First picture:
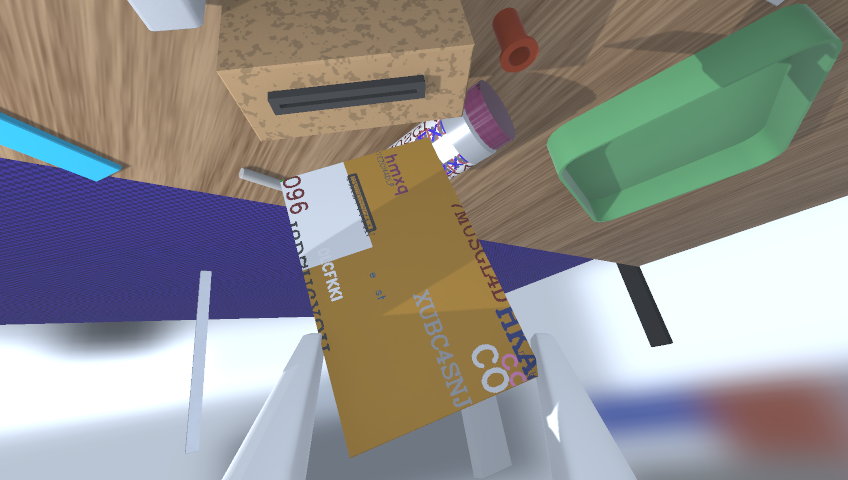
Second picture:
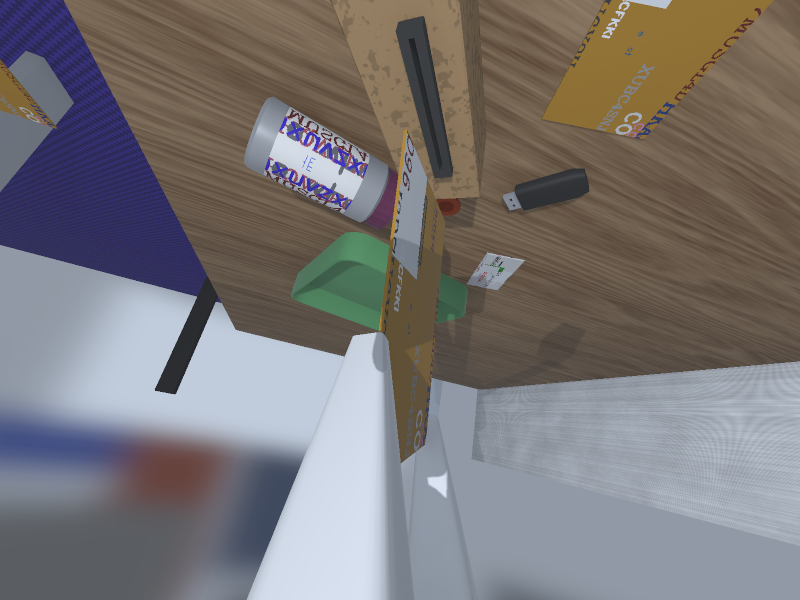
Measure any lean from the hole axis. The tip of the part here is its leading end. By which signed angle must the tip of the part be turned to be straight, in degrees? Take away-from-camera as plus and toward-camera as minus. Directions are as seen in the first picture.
-2°

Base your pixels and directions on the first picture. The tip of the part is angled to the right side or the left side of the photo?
It is angled to the left side.

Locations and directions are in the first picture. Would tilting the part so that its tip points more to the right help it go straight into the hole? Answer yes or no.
yes

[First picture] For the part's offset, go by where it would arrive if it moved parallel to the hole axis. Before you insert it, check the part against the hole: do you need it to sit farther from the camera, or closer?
Farther

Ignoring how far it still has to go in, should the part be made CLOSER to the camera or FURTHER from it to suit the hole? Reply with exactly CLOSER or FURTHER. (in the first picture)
FURTHER

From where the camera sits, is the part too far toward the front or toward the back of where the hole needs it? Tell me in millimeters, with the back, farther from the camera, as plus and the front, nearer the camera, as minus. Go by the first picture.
-5 mm
